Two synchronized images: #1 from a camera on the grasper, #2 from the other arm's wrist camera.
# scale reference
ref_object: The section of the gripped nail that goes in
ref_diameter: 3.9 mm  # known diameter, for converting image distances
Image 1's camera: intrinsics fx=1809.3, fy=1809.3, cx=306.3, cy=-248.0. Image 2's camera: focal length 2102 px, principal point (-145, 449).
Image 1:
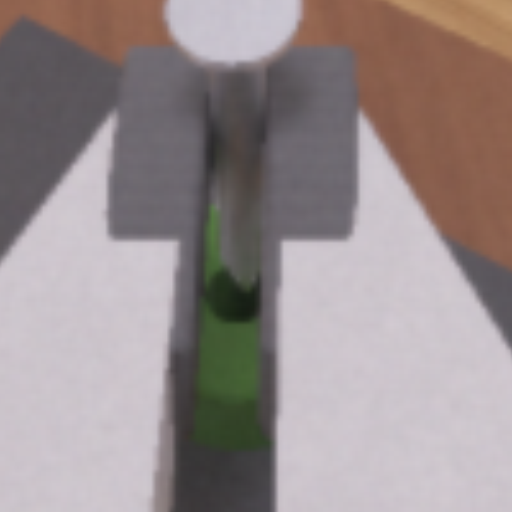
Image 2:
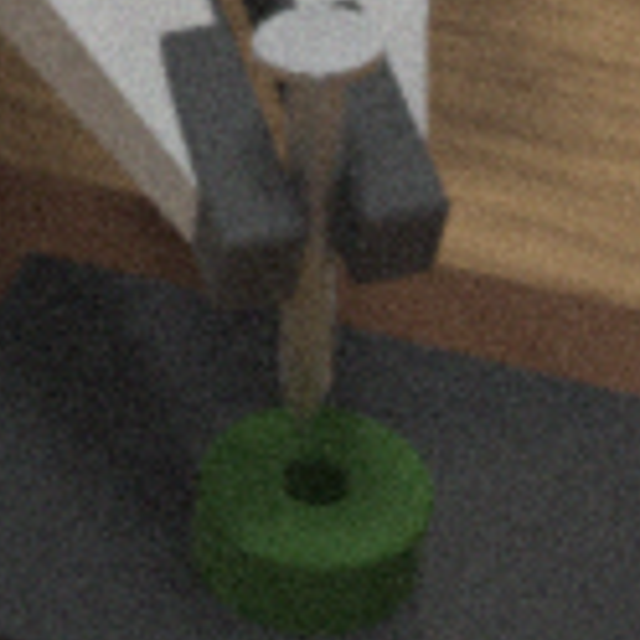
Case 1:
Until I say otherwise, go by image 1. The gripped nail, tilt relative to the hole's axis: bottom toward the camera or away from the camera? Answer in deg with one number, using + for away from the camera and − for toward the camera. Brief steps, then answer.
If it were straight, the gripped nail would be seen about 32° from end-on
It's seen about 29° from end-on
Its upper end leans 32 - 29 = 3° toward the camera, so its bottom points away from the camera
=> +3

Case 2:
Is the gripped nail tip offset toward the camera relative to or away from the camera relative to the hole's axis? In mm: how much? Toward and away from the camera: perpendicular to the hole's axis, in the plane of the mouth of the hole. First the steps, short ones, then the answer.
Image 1: bottom at (246, 287), hole at (239, 292)
Image 2: bottom at (302, 436), hole at (316, 481)
Let g be the gap along the axis, d the offset away from image 1's camera, and s the offset to the right in image 1
s ≈ 0.6 mm
In image 1 it looks 0.3 mm out along the axis: 0.53 g + 0.85 d = 0.3
In image 2 it looks 3.3 mm out along the axis: 0.71 g - 0.59 d - 0.38 s = 3.3
Solving: g = 3.5 mm, d = -1.8 mm
=> 1.8 mm toward

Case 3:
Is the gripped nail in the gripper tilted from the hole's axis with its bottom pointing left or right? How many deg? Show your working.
Bottom at (246, 287)
30 mm back along its center line: (235, 56)
If it were straight, that would be at (211, 36)
The difference has a component of 20.7 px right
At about 15.24 px/mm, that's 20.7 / 15.24 = 1.4 mm
Its upper end leans asin(1.4 / 30) = 3° that way, so its bottom points left
=> 3 deg left

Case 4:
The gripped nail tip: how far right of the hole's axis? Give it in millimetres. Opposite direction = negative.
+0.6
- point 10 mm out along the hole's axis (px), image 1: (229, 219)
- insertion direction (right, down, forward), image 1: [0.05, 0.75, 0.66]
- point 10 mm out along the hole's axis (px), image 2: (330, 386)
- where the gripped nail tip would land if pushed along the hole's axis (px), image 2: (298, 467)
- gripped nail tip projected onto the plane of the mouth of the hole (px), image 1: (249, 311)

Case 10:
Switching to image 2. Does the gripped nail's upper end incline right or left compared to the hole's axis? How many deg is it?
4 deg left

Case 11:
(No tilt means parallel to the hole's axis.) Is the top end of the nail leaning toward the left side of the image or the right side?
Left side
